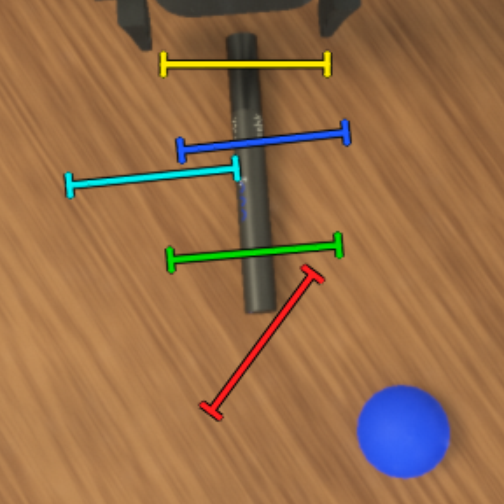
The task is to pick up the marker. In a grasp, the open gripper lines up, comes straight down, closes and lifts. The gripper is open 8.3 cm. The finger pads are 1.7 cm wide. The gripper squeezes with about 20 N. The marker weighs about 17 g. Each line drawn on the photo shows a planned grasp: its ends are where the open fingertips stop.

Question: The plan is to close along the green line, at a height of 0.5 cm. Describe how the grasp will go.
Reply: It's held firmly, and lifts cleanly.
